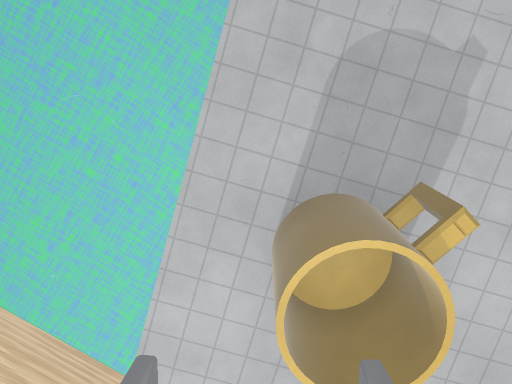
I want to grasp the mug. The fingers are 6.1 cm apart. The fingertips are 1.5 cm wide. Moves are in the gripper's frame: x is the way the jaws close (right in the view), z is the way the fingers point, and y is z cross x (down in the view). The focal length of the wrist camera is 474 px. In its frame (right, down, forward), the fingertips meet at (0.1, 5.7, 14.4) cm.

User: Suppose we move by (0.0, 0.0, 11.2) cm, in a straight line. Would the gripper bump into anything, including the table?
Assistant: No
